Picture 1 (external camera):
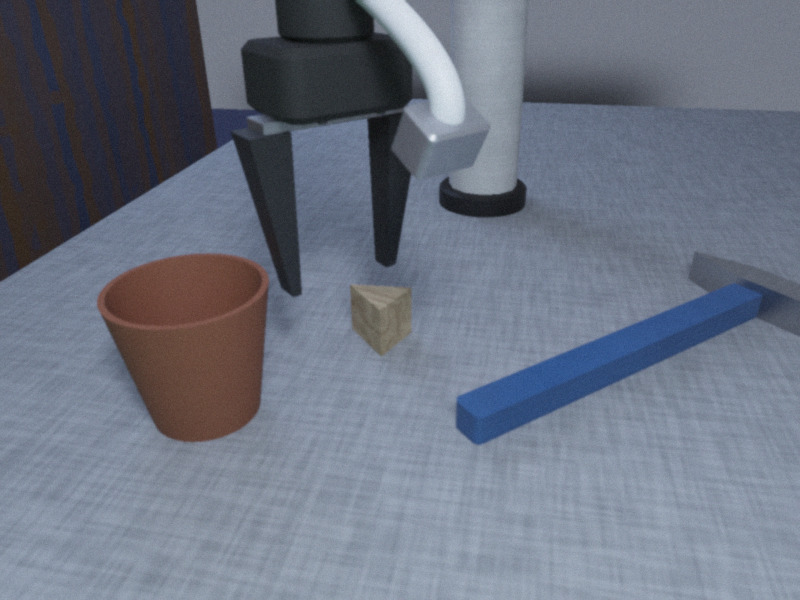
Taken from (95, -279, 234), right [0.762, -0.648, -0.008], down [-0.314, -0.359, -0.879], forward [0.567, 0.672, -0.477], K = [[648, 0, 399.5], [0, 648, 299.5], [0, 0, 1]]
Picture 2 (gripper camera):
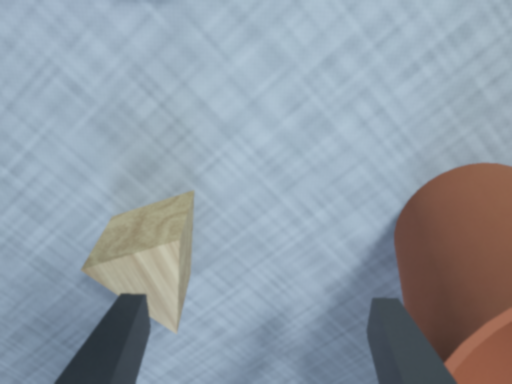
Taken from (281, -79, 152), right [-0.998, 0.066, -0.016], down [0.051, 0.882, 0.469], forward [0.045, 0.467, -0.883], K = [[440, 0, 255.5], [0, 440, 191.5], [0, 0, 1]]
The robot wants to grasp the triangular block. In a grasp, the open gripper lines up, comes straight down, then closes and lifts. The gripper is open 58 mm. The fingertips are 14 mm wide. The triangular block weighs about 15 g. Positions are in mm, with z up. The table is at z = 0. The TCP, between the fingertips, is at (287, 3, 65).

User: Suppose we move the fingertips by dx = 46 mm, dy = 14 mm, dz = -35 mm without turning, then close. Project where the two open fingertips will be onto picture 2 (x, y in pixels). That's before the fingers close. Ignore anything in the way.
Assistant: (50, 274) and (214, 276)

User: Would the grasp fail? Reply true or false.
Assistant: false

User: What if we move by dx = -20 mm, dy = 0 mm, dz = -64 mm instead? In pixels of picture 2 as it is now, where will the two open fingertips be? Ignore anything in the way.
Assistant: (238, 192) and (387, 195)

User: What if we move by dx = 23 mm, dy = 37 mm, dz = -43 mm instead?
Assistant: (133, 306) and (282, 309)

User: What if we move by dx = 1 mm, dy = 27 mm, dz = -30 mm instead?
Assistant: (180, 307) and (344, 310)

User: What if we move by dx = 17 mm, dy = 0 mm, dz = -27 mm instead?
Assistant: (117, 251) and (298, 254)

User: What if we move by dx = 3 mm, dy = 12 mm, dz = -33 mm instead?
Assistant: (170, 270) and (339, 273)
